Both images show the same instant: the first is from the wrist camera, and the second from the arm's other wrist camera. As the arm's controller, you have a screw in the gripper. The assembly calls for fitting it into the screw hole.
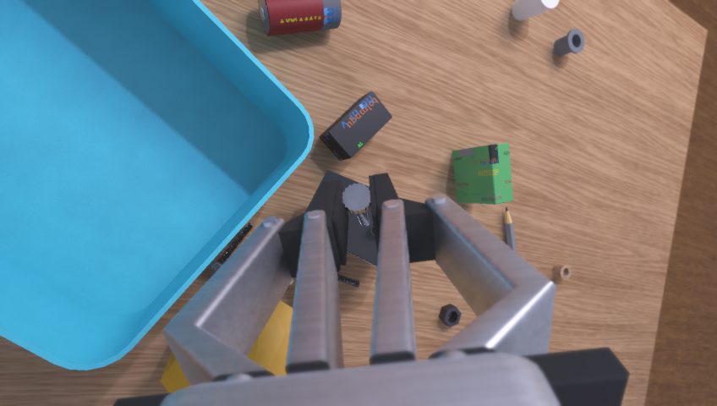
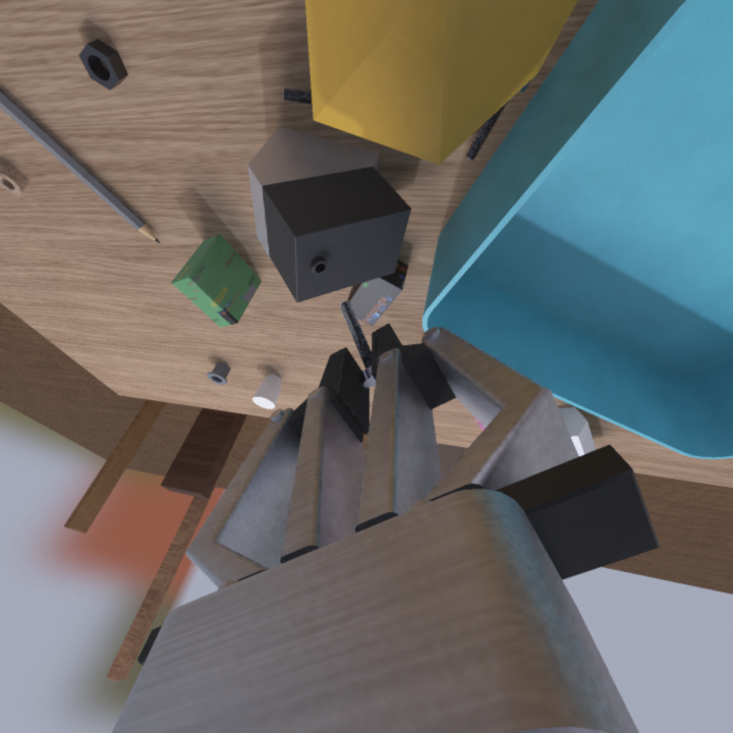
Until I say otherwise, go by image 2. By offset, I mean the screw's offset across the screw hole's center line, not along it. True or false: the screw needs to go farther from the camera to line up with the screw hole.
True

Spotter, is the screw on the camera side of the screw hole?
Yes

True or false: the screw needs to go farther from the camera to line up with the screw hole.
True

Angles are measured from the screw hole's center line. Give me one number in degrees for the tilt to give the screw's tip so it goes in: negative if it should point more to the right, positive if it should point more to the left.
+9.5°

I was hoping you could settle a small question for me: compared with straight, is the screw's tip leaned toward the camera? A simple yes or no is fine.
Yes

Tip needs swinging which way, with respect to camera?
Away from the camera.
